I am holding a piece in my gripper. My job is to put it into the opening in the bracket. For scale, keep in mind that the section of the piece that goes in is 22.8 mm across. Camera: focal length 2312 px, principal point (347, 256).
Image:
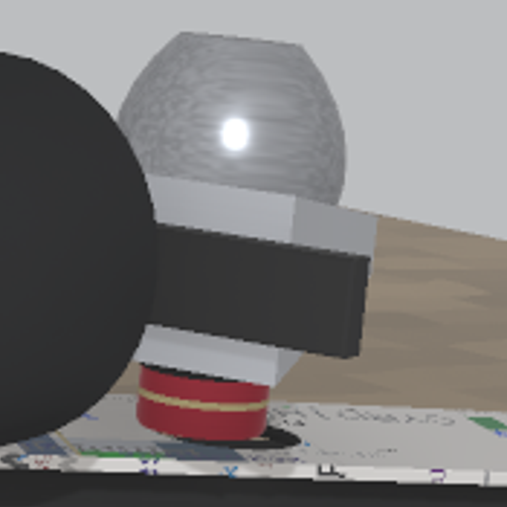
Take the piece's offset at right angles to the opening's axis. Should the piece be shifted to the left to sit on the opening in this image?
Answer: No
